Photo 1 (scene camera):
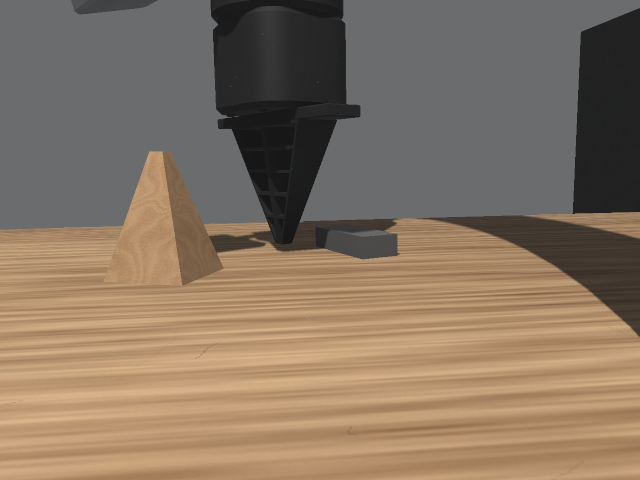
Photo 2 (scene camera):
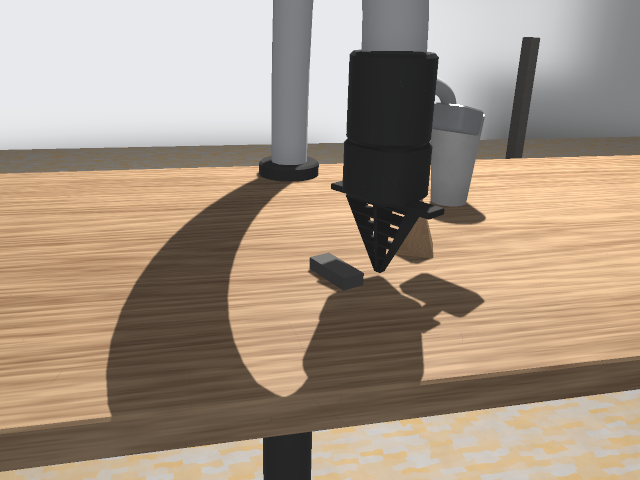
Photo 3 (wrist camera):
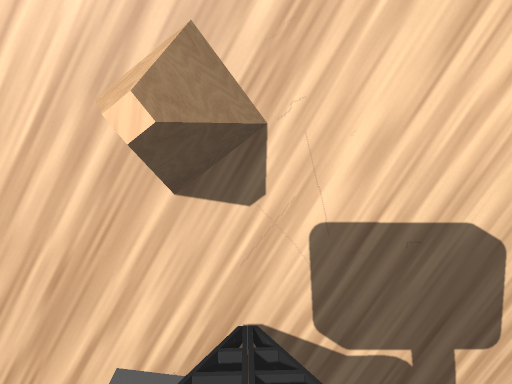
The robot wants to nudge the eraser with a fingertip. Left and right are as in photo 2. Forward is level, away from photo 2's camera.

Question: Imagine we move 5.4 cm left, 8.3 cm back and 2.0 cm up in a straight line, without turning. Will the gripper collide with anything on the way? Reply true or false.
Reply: true
